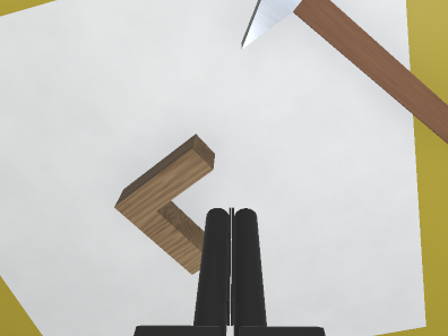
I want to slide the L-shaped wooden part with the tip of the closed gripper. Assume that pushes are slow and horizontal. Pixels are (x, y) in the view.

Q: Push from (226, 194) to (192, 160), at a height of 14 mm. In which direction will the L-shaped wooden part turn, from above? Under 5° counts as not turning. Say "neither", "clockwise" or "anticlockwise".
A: anticlockwise
